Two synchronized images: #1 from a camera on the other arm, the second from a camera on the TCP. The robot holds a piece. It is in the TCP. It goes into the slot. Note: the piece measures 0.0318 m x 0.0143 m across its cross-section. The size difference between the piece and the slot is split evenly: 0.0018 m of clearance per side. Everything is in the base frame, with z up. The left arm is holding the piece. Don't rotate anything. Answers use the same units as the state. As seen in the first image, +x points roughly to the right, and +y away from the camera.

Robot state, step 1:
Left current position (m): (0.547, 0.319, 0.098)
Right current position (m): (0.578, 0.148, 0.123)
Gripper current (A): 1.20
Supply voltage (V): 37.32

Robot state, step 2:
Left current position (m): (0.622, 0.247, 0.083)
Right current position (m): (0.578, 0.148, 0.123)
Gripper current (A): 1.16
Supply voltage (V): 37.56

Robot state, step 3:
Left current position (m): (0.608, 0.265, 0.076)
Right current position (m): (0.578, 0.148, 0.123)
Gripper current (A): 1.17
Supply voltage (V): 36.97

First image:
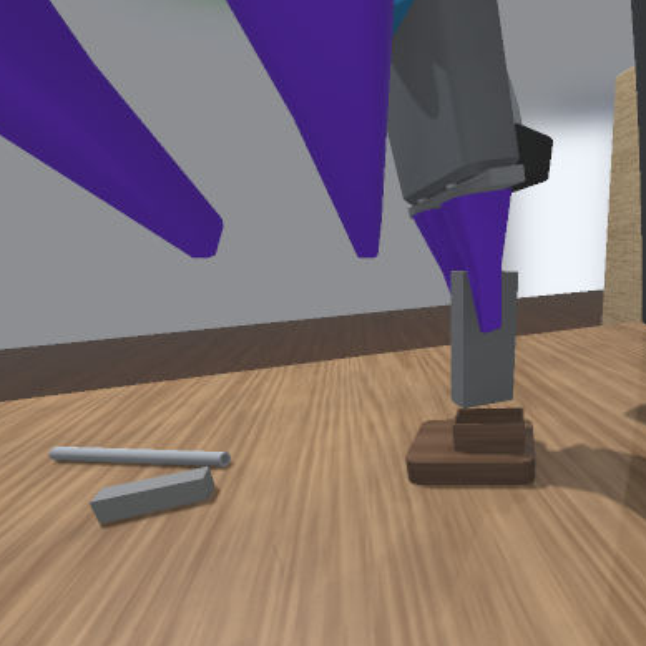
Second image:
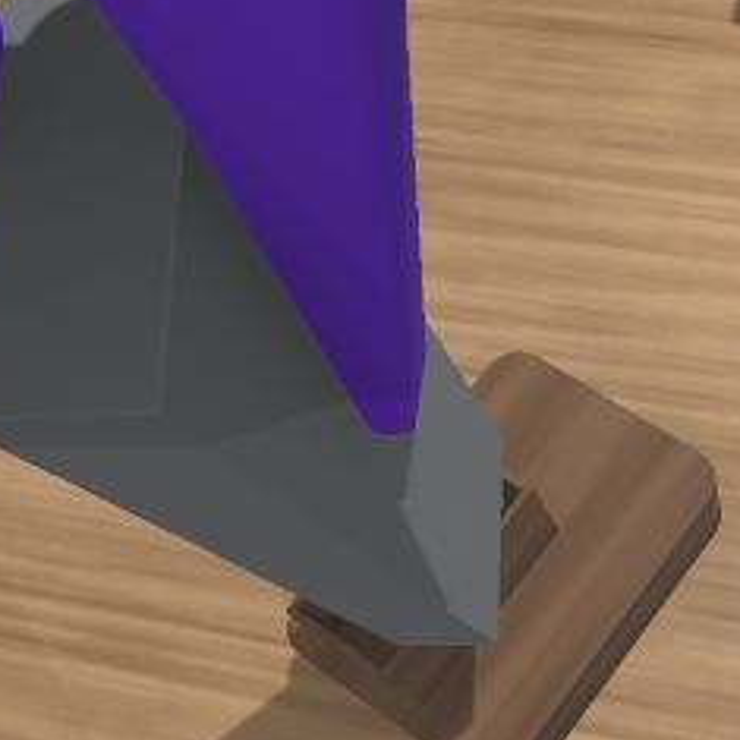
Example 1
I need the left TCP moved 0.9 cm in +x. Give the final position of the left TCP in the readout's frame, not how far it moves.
(0.617, 0.265, 0.076)
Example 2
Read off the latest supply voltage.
36.97 V
